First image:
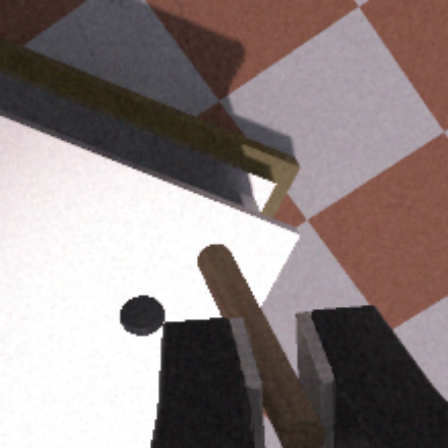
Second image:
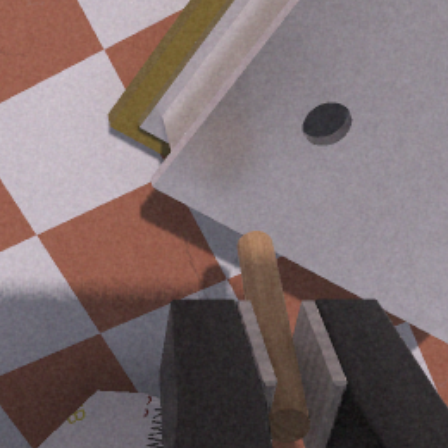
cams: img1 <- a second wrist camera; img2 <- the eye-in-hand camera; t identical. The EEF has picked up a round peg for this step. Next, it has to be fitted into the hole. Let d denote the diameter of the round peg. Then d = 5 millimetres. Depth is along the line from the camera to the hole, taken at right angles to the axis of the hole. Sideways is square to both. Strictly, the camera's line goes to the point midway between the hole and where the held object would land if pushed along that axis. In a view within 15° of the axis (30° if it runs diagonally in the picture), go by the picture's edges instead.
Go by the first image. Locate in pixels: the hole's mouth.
(142, 315)
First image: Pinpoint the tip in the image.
(214, 259)
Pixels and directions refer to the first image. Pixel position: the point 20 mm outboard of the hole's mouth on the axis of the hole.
(156, 389)
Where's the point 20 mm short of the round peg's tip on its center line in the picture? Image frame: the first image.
(254, 339)
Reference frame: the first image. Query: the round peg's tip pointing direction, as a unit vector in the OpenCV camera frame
[-0.11, -0.37, 0.92]
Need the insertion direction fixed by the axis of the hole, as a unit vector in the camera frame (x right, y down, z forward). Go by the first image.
[-0.01, -0.33, 0.94]
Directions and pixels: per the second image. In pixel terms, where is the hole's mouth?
(327, 124)
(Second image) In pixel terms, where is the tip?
(254, 246)
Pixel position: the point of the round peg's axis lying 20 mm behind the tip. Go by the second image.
(269, 326)
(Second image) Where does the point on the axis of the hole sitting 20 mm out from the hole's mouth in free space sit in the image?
(363, 198)
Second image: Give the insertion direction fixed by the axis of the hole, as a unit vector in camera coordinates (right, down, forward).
[0.02, -0.63, 0.78]
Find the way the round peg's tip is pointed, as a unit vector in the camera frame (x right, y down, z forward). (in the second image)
[0.12, -0.58, 0.81]
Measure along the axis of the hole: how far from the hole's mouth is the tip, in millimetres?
11 mm
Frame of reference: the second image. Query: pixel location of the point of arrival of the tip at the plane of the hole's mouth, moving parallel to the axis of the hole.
(241, 205)
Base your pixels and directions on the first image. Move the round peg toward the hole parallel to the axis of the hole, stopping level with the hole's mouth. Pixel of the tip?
(203, 225)
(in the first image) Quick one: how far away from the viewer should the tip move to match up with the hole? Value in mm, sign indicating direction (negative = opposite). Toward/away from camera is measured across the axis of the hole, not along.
12
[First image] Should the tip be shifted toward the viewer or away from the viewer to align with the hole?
Away
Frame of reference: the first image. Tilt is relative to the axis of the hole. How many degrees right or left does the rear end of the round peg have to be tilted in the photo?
5.2° left.
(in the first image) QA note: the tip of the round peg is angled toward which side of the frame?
Left
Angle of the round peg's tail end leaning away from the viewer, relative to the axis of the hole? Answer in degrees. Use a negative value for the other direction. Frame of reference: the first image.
3.8
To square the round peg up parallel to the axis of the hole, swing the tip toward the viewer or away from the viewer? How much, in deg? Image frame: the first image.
3.8° away
